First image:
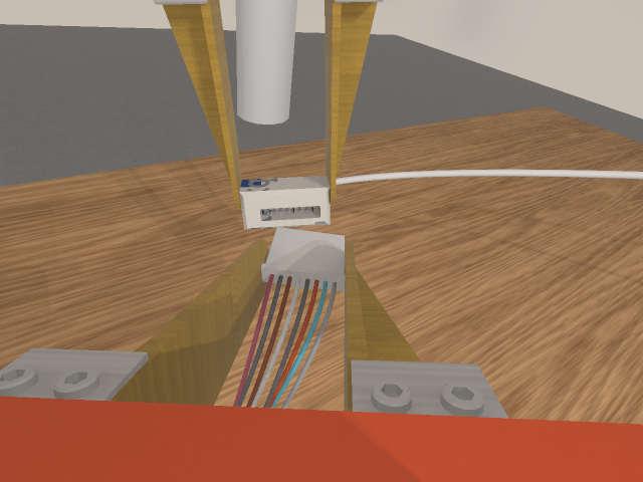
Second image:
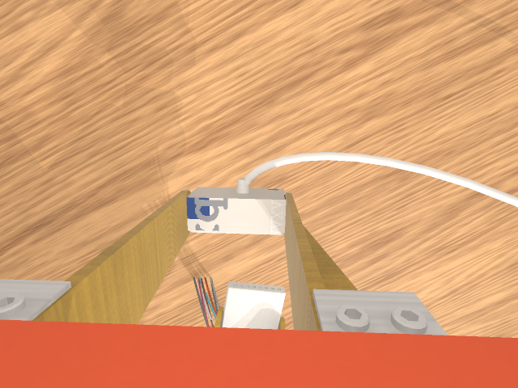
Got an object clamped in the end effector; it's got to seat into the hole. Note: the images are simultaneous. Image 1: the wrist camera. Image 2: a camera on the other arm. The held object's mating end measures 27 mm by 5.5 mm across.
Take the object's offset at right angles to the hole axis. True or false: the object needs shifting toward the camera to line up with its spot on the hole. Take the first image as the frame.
False
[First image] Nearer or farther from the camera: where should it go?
farther
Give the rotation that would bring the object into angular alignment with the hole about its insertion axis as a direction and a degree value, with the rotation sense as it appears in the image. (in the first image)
anticlockwise 7.4 deg
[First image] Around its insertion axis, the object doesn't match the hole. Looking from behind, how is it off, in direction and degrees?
Clockwise by 7.4°
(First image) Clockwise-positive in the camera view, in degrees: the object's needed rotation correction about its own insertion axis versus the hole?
-7.4°
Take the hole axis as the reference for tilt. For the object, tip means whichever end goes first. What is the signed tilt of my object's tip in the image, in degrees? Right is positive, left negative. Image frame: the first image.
9.0°
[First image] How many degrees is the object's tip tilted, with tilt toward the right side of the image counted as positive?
9.0°
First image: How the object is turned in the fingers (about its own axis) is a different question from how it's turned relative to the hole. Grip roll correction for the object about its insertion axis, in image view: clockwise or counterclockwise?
counterclockwise
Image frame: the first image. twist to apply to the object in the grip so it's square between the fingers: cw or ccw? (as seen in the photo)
ccw
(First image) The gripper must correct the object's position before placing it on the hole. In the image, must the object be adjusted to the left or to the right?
To the left
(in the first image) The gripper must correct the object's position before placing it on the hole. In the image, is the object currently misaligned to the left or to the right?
To the right
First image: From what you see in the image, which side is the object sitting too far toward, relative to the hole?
The right
